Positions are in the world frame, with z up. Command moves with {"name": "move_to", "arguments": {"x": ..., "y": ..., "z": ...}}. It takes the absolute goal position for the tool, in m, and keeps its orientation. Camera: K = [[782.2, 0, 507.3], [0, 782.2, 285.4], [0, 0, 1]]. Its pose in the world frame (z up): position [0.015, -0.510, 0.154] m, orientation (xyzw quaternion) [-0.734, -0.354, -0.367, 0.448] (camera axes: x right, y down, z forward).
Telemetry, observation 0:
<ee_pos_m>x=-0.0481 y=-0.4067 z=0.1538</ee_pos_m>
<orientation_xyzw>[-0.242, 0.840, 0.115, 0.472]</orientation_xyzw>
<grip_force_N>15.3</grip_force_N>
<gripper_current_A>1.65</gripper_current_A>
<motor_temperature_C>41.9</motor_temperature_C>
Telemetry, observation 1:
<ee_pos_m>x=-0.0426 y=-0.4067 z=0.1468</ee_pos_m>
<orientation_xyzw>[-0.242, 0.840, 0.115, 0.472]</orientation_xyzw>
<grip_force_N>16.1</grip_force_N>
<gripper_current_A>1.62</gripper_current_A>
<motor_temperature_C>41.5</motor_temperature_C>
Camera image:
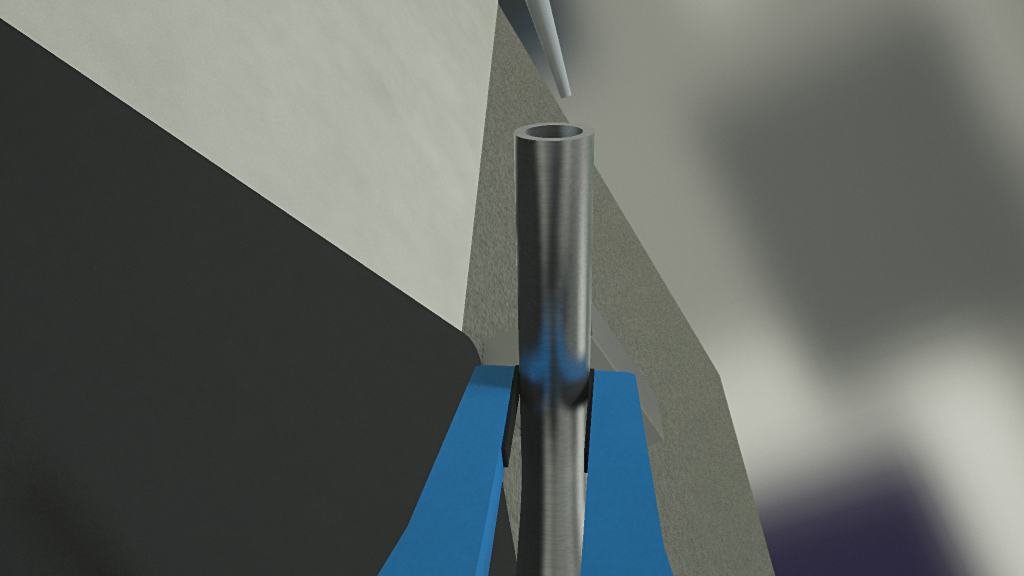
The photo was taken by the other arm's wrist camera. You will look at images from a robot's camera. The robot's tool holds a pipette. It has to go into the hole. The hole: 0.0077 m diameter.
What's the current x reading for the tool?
-0.0426
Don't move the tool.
{"name": "move_to", "arguments": {"x": -0.0426, "y": -0.4067, "z": 0.1468}}
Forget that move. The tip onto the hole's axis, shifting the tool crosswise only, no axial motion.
{"name": "move_to", "arguments": {"x": -0.0431, "y": -0.4089, "z": 0.1456}}
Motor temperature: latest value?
41.5 C
